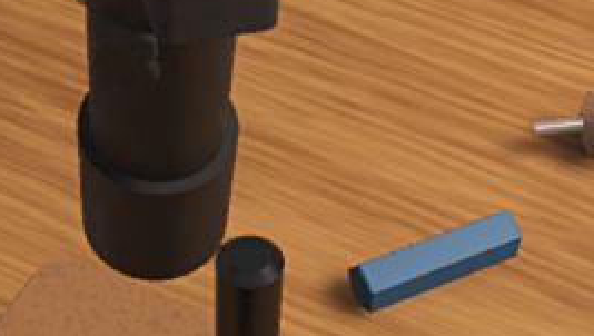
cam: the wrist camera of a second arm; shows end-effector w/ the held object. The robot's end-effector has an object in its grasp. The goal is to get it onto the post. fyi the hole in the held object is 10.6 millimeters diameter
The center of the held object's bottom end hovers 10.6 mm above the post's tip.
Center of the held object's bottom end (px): [155, 218]
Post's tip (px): [250, 253]
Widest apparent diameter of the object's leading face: 145 px
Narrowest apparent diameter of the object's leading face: 123 px
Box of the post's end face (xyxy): [226, 235, 273, 271]
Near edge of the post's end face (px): [250, 271]
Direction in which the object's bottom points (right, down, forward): [-0.15, 0.48, 0.87]
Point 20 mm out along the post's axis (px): [253, 153]
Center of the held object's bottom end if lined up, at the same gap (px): [251, 202]
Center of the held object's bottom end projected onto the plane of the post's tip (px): [157, 269]
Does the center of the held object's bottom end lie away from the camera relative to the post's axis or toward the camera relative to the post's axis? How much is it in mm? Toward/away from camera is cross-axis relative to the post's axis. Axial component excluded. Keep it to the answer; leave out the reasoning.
Toward, 2.8 mm
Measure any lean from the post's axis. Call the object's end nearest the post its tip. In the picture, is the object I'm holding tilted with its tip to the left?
Yes
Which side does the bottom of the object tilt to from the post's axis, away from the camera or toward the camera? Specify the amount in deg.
Away, 11 degrees
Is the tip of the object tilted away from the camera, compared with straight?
Yes
